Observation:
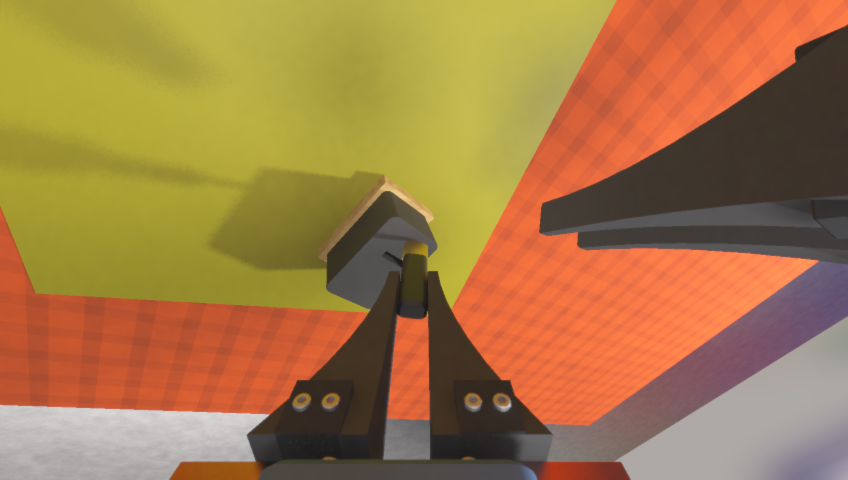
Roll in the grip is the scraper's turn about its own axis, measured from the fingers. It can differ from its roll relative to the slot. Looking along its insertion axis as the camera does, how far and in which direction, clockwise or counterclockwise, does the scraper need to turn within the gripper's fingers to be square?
It needs to turn 8° counterclockwise in the fingers.

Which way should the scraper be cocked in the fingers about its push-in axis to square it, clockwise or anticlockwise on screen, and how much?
anticlockwise, 8°

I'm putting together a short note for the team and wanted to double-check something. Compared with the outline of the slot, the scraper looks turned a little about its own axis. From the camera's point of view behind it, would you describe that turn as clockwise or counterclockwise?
Counterclockwise

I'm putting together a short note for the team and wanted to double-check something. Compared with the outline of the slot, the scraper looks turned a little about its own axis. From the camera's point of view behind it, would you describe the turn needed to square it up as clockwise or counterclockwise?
Clockwise

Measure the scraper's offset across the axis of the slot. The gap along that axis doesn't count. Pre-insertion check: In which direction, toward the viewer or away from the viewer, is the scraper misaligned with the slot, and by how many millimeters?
Toward the viewer, 12.3 mm

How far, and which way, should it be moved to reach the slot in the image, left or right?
20.8 mm left

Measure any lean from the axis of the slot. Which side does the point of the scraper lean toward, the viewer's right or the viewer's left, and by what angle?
The viewer's right, 10°

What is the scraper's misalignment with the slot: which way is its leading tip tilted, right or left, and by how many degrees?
Right, 10 degrees

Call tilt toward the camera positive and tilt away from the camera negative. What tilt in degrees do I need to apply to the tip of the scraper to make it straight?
+15°

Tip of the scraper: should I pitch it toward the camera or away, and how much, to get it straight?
Toward, 15°
